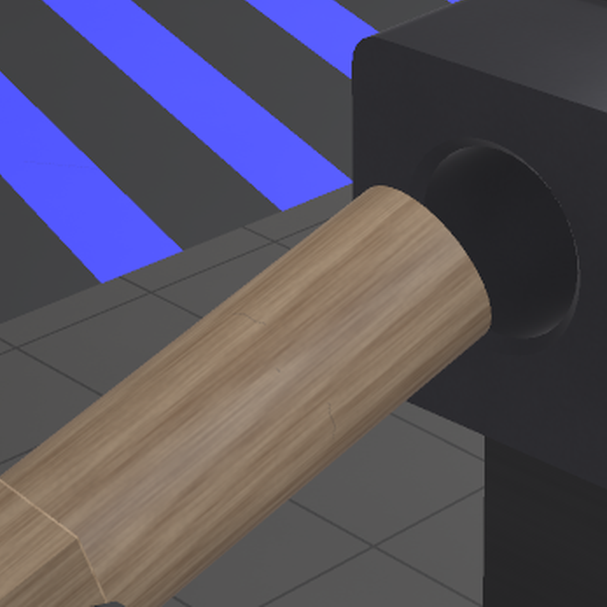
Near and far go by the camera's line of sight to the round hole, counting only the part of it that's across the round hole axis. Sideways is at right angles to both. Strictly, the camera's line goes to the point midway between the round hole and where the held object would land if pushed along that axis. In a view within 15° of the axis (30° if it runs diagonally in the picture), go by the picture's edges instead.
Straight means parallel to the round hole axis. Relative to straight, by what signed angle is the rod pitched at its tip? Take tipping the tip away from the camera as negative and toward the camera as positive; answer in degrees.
+18°
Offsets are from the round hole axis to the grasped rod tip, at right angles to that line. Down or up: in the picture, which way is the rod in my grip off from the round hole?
up
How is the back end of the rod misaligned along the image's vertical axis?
Tilted down
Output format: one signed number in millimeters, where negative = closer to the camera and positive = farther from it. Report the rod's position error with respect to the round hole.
-2
